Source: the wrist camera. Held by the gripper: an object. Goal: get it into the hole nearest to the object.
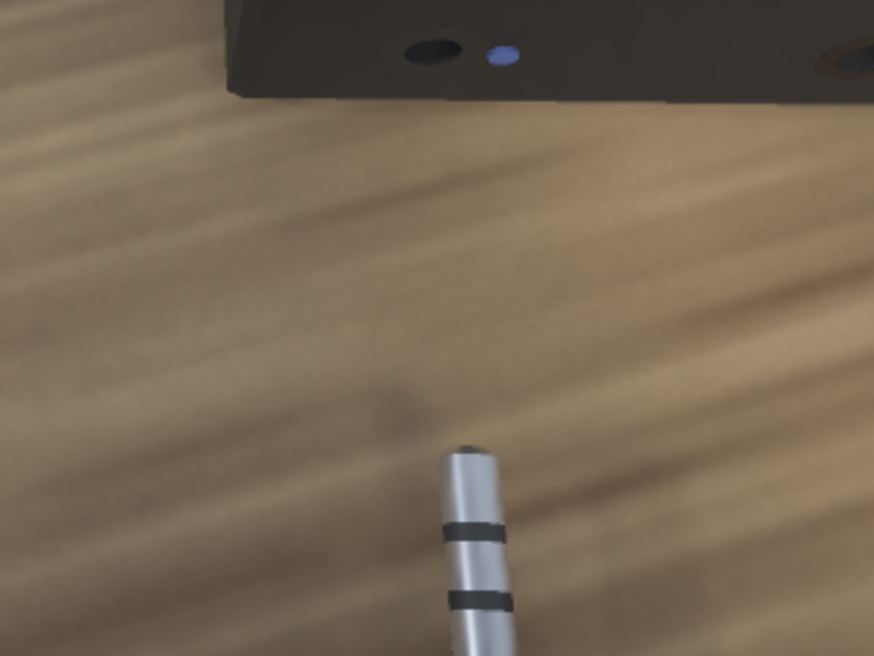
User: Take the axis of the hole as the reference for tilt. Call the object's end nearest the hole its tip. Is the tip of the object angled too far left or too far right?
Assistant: Too far right
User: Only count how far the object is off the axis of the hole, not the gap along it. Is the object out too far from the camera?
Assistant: Yes
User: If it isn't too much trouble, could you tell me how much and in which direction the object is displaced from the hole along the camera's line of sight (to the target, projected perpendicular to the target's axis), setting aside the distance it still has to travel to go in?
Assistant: 3 mm away from the camera
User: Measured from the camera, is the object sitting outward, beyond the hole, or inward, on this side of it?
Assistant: Outward
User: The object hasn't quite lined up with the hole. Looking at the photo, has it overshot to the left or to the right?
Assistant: It has overshot to the left.
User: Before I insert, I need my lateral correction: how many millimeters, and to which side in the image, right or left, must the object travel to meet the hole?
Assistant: 1 mm, right
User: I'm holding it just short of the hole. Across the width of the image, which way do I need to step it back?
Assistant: To the right.
